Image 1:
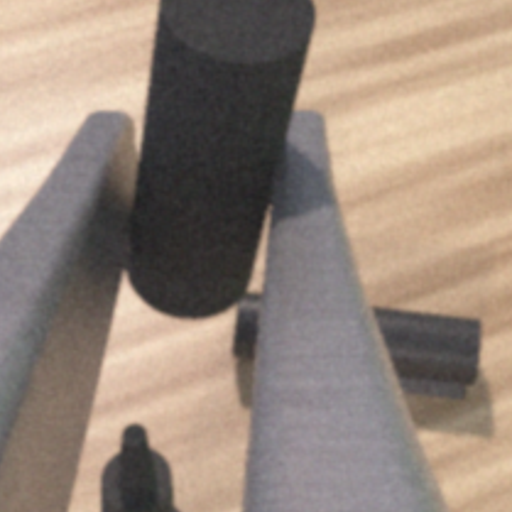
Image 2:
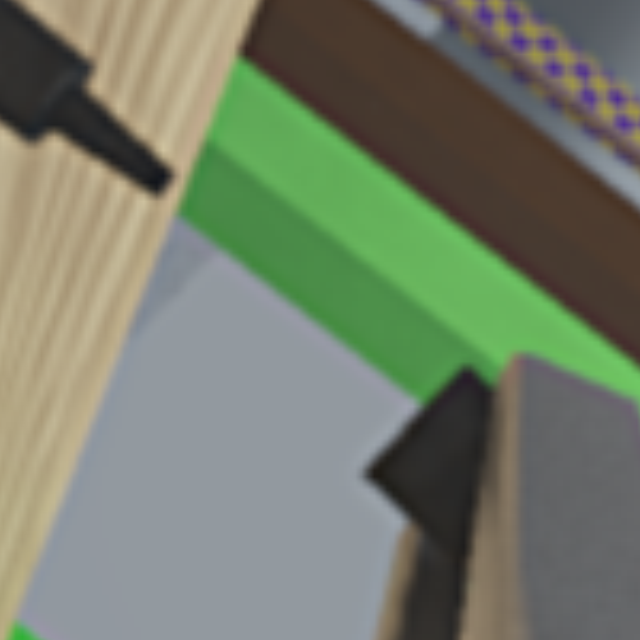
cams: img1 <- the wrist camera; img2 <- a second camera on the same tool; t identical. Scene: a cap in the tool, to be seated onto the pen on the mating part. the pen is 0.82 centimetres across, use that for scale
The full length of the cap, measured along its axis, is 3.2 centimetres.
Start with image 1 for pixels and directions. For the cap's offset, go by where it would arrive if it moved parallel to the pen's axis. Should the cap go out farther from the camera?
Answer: No
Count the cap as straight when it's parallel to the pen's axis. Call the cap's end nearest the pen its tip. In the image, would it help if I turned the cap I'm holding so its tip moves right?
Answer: Yes
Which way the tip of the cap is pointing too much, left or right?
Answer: It points too much to the left.
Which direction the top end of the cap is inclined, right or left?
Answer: It is inclined to the right.
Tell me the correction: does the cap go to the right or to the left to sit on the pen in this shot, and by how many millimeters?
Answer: To the left, 5.3 millimeters
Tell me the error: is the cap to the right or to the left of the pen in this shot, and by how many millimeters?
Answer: To the right, 5.3 millimeters
